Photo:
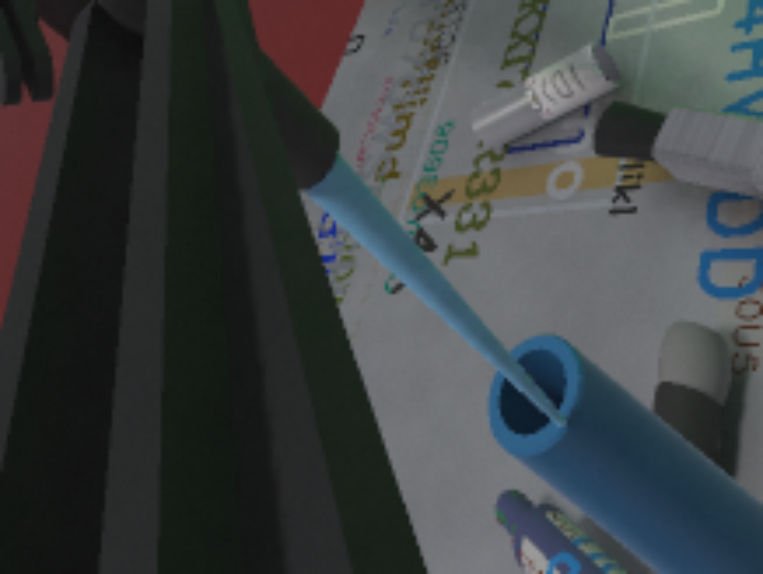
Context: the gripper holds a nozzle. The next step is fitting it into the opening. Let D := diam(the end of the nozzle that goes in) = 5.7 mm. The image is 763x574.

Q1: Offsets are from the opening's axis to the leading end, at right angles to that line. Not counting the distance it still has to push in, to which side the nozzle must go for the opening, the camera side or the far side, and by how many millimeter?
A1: To the far side, 7.1 mm.
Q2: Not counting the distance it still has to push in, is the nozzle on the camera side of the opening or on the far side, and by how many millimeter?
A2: On the camera side, 7.1 mm.
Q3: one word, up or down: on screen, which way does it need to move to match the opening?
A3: up
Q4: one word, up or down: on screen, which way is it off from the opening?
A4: down
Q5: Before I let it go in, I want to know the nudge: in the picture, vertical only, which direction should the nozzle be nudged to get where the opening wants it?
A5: Up
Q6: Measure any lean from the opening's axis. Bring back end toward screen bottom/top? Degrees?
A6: Toward screen bottom, 6°
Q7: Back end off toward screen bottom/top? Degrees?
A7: Toward screen top, 6°
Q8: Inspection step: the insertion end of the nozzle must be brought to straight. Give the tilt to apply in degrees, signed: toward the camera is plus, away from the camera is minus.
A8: 2°
